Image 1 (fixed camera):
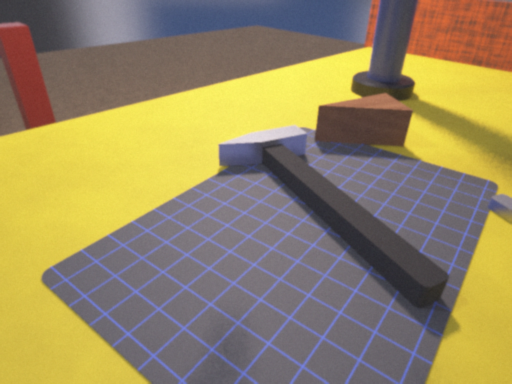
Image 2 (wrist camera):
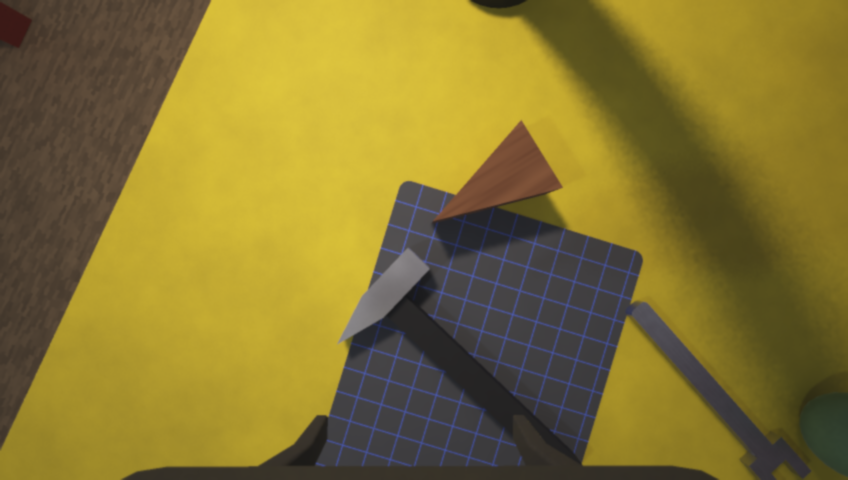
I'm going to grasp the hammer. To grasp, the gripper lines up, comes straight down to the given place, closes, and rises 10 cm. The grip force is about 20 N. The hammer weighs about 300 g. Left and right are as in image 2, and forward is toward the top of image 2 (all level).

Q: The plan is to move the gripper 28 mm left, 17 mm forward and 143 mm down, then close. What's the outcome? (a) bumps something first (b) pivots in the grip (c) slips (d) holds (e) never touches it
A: d

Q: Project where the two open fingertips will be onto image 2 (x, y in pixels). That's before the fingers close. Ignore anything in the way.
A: (337, 311) and (430, 311)

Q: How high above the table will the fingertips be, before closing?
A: 12 mm

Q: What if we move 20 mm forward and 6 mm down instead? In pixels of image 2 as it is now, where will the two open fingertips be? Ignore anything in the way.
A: (331, 369) and (508, 369)

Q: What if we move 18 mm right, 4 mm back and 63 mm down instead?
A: (389, 378) and (517, 378)

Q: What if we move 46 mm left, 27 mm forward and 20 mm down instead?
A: (233, 342) and (395, 342)
